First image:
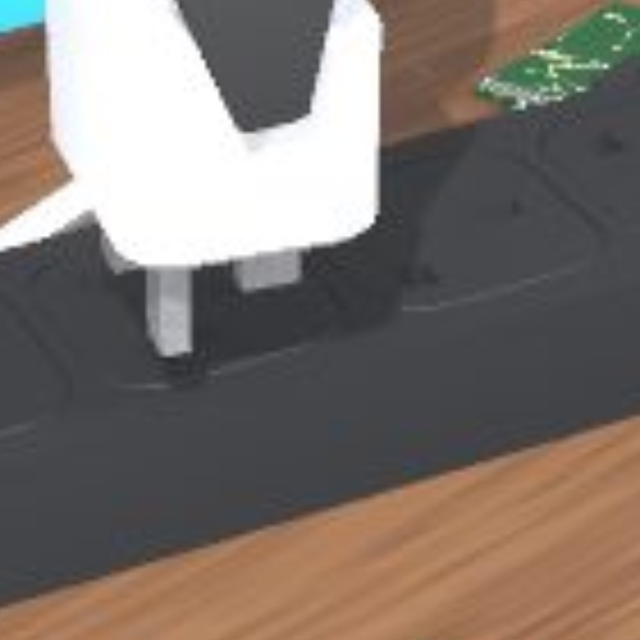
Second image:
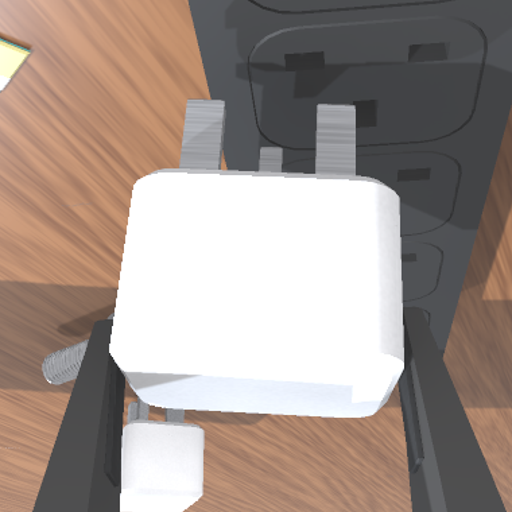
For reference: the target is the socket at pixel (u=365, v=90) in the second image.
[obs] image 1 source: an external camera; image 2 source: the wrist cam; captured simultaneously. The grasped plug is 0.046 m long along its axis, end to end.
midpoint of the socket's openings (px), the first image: (185, 299)
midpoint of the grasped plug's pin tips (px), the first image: (213, 290)
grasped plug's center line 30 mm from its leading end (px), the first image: (210, 87)
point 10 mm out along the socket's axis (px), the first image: (177, 235)
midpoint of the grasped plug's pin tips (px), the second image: (271, 135)
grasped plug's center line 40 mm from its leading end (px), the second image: (258, 353)
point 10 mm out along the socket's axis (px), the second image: (370, 133)
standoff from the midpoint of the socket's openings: 10.2 mm
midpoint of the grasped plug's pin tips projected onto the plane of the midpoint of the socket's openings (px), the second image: (270, 91)
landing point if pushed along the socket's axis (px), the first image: (220, 357)

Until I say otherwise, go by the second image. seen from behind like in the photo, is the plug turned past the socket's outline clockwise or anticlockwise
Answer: clockwise

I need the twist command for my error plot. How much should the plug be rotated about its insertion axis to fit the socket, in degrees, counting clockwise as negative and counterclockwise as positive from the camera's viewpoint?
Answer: 4°

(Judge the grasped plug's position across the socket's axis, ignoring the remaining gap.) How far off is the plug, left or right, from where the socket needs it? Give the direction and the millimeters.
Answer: 17.9 mm left

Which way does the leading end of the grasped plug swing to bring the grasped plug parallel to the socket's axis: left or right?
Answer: left

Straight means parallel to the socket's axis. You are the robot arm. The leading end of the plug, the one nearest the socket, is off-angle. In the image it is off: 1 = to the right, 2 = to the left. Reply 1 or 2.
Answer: 1

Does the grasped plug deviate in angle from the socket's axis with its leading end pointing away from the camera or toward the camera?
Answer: toward

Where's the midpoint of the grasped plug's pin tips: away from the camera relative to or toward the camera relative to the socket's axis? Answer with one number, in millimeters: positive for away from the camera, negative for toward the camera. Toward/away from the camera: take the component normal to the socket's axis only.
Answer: -1.9

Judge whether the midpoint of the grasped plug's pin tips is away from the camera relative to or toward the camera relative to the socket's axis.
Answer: toward
